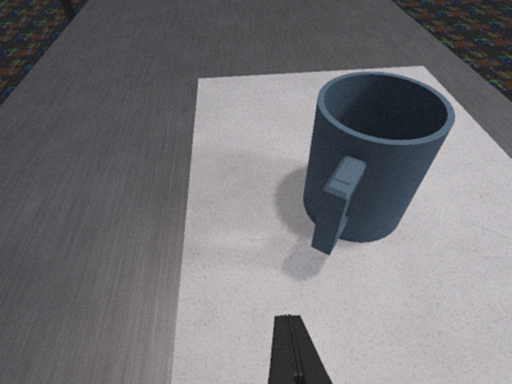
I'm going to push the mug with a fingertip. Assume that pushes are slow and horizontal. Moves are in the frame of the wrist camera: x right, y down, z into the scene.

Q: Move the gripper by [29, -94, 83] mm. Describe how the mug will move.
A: It slides, and turns clockwise by about 25° (seen from above).
